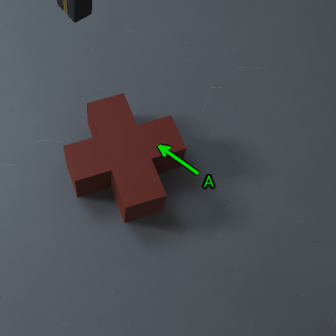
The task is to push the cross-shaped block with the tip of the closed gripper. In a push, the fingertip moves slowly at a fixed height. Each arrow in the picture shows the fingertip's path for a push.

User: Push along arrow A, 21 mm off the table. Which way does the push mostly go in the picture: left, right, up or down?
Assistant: left

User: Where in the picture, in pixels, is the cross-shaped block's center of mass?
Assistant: [124, 156]

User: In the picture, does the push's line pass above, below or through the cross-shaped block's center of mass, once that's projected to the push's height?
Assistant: Above it

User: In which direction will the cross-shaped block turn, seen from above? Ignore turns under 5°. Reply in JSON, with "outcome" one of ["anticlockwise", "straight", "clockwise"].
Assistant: {"outcome": "anticlockwise"}
